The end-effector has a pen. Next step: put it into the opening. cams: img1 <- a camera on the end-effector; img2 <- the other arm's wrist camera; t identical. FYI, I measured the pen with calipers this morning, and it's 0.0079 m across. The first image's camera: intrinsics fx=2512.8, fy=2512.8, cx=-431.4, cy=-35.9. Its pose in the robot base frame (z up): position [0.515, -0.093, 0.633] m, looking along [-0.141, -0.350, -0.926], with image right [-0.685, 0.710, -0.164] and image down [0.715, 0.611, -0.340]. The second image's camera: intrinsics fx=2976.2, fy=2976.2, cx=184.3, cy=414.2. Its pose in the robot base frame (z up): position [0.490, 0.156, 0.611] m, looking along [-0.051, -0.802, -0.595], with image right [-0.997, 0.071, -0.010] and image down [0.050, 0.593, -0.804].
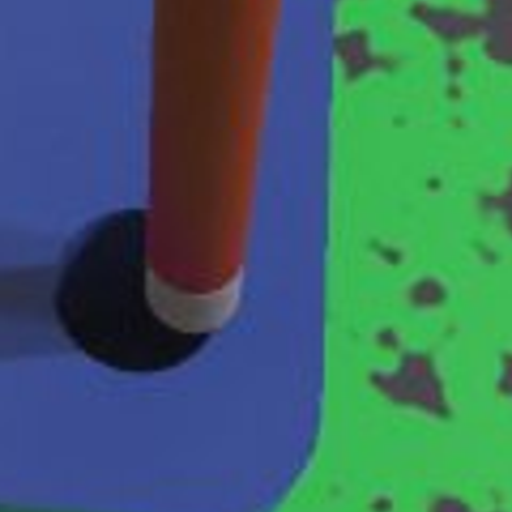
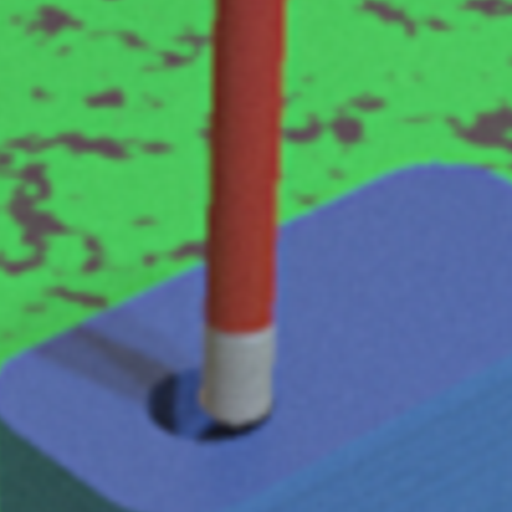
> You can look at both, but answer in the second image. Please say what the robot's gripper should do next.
Tilt the pen's top 5 degrees closer to the camera, pivoting on its bottom. Shift the pen 3.0 mm left and 3.6 mm farther from the camera. Then push it straight in.
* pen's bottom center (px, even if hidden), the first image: [192, 292]
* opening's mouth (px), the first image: [137, 290]
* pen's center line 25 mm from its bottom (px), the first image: [200, 196]
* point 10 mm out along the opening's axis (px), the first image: [142, 264]
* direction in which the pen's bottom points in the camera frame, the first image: [0.20, 0.41, 0.89]
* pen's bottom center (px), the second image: [235, 410]
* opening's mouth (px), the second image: [209, 403]
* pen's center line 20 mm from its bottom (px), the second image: [240, 254]
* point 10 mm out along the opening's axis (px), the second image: [209, 332]
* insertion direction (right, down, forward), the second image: [0.01, 0.80, 0.59]
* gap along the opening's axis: 1.7 mm
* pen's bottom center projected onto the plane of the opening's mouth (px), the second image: [235, 422]
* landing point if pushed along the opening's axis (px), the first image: [191, 296]
